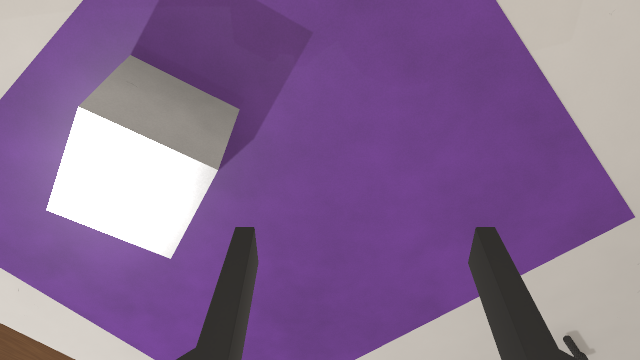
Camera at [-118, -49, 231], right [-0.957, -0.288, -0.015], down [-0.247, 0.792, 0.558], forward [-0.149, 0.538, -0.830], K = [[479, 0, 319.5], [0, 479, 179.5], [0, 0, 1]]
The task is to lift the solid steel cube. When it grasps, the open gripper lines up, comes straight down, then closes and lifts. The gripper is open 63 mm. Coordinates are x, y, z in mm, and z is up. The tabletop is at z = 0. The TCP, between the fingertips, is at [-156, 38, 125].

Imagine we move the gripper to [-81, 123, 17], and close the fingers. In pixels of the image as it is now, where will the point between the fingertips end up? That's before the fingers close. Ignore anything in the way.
[170, 194]

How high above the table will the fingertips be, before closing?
17 mm

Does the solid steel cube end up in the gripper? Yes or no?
No

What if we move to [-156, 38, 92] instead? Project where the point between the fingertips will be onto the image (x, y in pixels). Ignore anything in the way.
[357, 181]

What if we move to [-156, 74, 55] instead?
[327, 199]

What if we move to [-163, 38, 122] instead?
[384, 244]

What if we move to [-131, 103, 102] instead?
[245, 309]

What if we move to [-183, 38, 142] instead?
[461, 311]

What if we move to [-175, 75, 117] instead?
[377, 316]

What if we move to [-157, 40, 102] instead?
[358, 204]
